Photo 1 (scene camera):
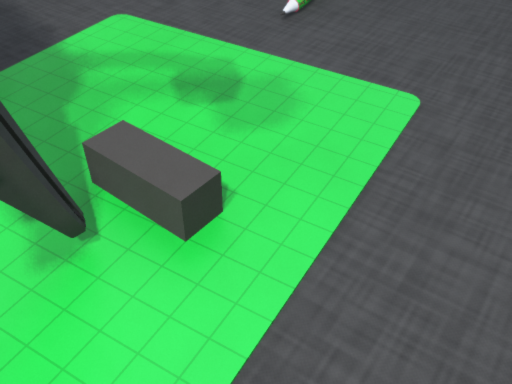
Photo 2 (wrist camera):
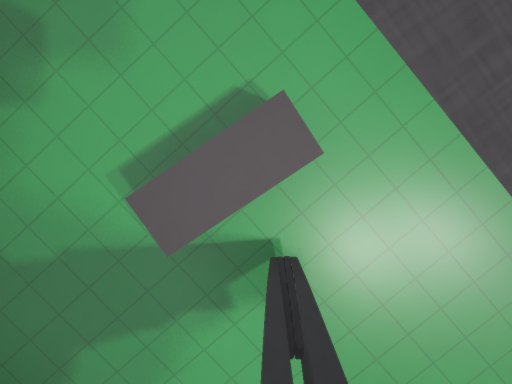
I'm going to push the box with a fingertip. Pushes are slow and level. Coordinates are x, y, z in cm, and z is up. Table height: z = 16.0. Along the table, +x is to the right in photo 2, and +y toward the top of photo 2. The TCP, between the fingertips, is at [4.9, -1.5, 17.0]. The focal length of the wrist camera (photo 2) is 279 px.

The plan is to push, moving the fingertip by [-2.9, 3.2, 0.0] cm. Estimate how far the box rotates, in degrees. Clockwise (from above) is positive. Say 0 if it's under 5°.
29

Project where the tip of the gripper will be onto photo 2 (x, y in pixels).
[208, 180]
